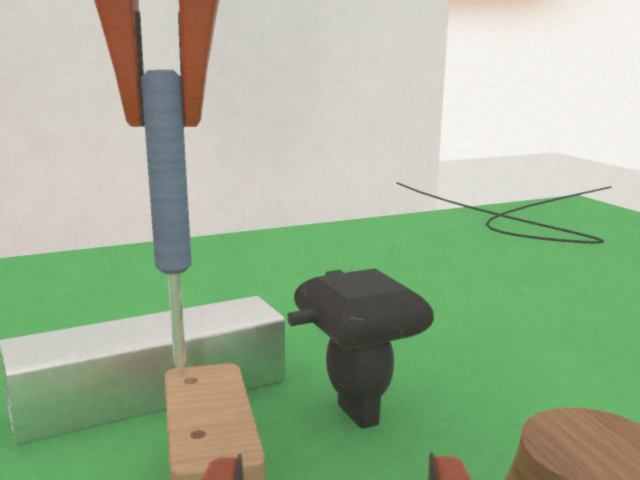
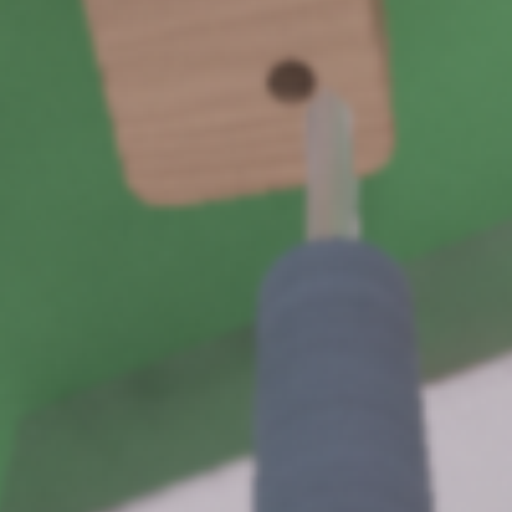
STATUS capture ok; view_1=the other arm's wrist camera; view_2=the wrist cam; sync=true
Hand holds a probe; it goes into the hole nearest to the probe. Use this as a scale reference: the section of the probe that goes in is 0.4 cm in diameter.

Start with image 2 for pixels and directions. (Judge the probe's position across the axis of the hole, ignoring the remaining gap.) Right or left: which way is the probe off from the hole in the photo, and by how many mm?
Right, 3.2 mm
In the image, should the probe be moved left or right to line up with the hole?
Left
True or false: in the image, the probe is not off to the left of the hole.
True
